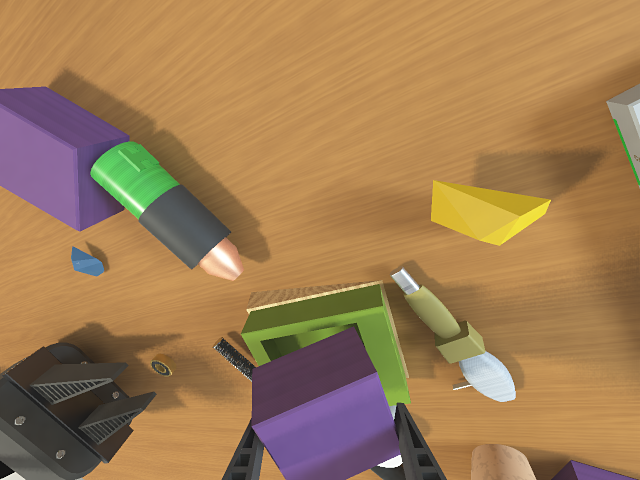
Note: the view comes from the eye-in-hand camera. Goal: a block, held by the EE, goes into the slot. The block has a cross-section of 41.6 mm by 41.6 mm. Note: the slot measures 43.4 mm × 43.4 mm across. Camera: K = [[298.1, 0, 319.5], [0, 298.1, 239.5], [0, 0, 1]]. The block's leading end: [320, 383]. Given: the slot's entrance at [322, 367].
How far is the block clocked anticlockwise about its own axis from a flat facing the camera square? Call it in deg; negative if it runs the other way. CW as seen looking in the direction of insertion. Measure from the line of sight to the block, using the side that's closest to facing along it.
8

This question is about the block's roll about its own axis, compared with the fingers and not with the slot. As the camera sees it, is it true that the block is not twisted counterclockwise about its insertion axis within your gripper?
No

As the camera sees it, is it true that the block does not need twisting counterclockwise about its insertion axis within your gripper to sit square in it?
Yes

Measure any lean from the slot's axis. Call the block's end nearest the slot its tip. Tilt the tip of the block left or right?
Right

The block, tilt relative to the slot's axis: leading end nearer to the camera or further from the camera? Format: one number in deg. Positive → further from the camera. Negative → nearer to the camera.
8

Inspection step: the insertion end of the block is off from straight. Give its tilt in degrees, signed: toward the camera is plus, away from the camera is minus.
-8°

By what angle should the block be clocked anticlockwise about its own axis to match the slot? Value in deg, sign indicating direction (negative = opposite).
0

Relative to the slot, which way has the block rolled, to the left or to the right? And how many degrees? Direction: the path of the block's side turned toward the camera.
0°

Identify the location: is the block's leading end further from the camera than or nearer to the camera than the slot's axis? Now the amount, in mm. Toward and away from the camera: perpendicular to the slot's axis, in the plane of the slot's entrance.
nearer, 4.3 mm

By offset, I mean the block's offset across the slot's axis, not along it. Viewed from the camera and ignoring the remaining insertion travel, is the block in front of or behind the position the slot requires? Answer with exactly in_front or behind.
in_front
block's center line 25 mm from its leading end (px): [335, 441]
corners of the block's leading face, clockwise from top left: [255, 368], [351, 327], [376, 395], [292, 433]
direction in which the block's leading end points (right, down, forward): [-0.20, -0.33, 0.92]
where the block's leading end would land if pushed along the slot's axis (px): [322, 360]
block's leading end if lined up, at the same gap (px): [320, 390]
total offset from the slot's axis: 4.3 mm
